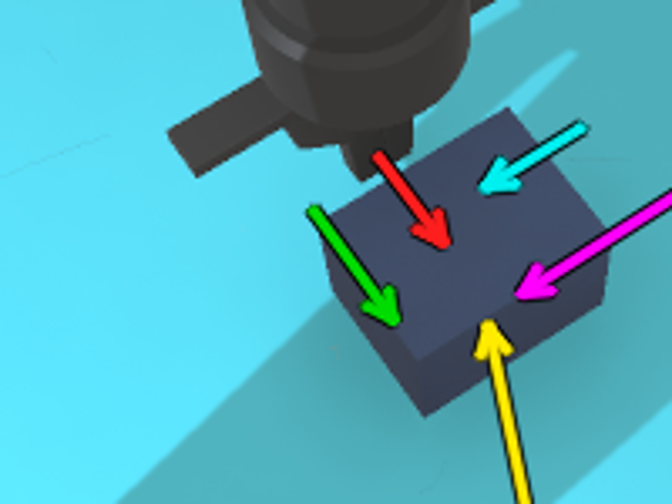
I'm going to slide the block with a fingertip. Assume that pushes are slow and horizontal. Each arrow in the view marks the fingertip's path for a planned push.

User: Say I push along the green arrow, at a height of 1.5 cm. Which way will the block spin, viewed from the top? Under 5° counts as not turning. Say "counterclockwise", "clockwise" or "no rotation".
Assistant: counterclockwise

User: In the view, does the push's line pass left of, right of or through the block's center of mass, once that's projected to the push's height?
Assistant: Left of it

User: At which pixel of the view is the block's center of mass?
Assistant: (465, 264)

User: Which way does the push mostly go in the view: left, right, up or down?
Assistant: down
